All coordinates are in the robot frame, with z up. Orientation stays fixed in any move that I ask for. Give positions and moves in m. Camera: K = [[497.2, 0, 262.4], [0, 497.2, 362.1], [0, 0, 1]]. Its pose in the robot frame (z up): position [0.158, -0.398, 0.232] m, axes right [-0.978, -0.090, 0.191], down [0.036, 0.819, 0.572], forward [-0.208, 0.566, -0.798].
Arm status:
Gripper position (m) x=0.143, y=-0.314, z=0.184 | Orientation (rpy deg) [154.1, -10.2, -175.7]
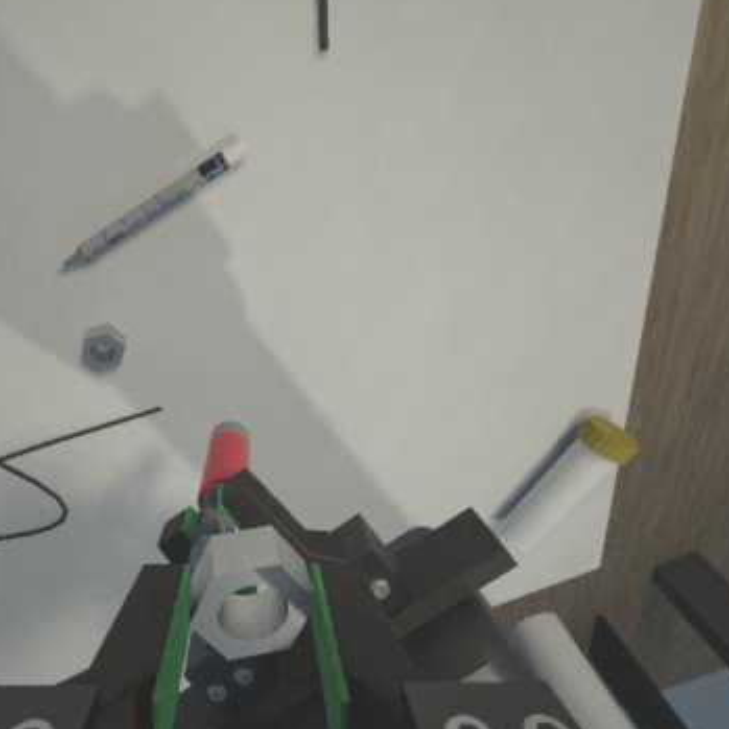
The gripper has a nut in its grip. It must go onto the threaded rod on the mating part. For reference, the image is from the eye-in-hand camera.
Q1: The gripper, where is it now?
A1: x=0.143, y=-0.314, z=0.184

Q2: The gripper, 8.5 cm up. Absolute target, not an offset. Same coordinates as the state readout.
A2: x=0.143, y=-0.314, z=0.269

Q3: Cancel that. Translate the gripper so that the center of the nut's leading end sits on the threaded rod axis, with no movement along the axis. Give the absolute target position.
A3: x=0.150, y=-0.307, z=0.185
